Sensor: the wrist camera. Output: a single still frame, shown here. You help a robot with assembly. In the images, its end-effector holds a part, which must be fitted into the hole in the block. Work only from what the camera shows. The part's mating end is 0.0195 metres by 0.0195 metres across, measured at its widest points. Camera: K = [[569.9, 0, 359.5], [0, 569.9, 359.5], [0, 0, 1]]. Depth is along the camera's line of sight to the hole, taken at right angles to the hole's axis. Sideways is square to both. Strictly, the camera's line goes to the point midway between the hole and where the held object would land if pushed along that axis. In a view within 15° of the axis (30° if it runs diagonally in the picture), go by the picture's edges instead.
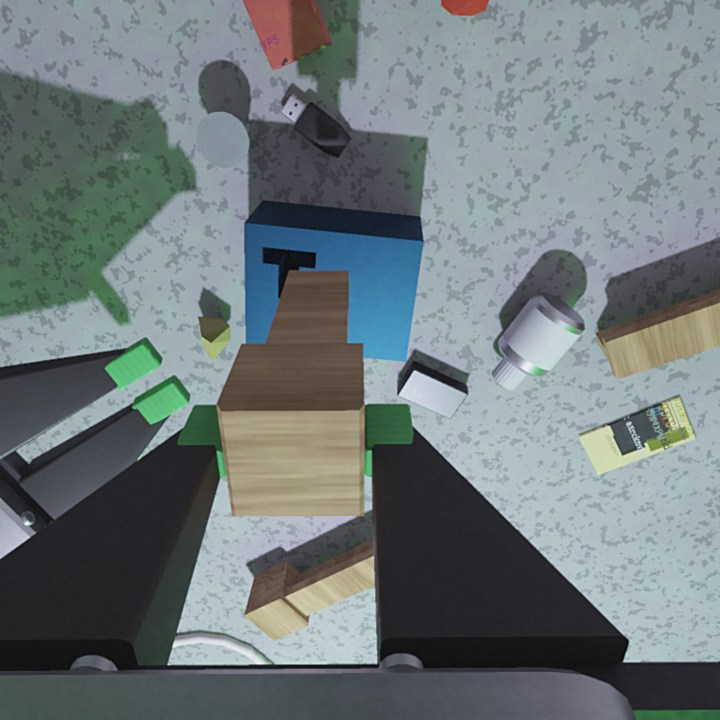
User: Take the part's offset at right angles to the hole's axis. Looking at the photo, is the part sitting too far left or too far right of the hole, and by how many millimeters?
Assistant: Too far right, 13.1 mm

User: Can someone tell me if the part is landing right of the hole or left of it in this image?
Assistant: It's landing right of it.

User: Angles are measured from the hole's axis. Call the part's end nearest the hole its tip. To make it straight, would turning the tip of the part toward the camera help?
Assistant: Yes

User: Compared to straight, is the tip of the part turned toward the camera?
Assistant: No

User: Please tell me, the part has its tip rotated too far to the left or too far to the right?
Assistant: Too far to the left.

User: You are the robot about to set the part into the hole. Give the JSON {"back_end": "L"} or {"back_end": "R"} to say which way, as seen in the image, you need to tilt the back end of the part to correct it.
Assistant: {"back_end": "L"}

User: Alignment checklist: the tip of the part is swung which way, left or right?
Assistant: left

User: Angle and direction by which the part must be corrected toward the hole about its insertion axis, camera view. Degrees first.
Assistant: 5° clockwise

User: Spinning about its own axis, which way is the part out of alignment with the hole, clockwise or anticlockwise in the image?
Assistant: It's out anticlockwise.

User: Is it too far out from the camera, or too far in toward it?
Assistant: Too far in toward the camera, 8.0 mm.

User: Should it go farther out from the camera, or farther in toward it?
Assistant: Farther out from the camera, 8.0 mm.

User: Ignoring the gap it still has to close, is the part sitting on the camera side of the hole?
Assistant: Yes
